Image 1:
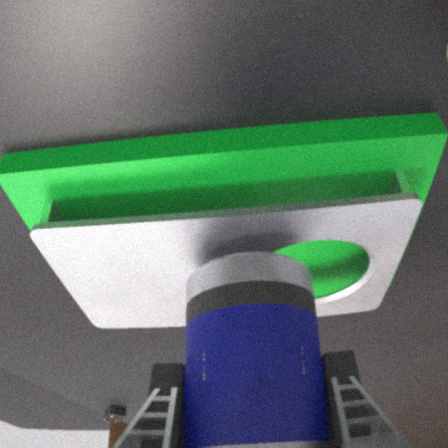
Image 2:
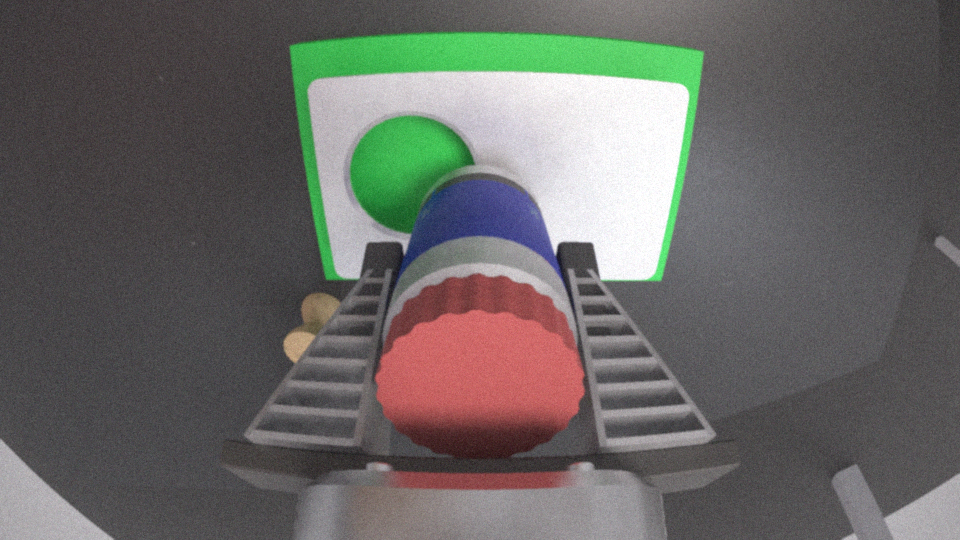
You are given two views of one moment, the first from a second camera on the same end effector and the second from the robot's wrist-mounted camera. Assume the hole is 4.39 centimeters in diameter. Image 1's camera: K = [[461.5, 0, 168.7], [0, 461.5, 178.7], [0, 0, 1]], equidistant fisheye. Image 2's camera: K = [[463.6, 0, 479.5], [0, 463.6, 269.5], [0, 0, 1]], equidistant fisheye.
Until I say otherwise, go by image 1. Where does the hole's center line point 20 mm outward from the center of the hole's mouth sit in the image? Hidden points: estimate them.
[319, 327]
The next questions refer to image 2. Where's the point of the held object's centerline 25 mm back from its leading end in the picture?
[480, 256]
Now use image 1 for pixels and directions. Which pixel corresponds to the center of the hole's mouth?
[311, 276]
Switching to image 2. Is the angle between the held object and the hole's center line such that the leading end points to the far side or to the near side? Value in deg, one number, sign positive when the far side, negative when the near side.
4
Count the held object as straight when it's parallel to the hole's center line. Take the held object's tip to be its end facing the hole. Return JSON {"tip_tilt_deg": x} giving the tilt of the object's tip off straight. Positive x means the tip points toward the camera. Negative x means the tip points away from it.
{"tip_tilt_deg": -4}
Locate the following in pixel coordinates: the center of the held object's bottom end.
[480, 222]
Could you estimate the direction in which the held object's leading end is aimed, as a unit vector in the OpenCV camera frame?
[0.00, -0.49, 0.87]
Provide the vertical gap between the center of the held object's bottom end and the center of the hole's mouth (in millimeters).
5.9 mm
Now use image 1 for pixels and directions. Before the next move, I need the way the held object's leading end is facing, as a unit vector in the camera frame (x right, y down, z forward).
[0.03, -0.79, 0.61]
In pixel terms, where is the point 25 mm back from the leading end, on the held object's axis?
[252, 351]
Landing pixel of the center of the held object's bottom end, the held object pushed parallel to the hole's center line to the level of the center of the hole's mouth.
[247, 263]
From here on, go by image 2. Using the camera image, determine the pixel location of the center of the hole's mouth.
[411, 179]
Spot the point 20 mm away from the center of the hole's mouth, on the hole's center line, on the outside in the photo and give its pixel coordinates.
[402, 204]
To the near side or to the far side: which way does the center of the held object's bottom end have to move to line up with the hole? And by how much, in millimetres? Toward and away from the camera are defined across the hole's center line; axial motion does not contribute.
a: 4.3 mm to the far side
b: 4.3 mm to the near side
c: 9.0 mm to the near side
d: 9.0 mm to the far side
c
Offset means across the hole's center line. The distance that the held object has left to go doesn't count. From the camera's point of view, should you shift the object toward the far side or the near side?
The near side
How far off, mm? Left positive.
-25.0 mm
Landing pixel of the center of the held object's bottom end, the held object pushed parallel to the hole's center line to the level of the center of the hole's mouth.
[480, 214]
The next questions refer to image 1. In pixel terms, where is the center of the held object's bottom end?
[248, 278]
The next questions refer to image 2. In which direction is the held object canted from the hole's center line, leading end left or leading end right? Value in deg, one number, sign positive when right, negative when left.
1
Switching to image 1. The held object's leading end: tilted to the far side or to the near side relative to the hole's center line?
near side
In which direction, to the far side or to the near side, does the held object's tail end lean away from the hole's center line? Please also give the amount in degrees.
far side, 4°
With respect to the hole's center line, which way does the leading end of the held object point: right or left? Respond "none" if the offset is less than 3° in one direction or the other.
none
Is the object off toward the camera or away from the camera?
toward the camera
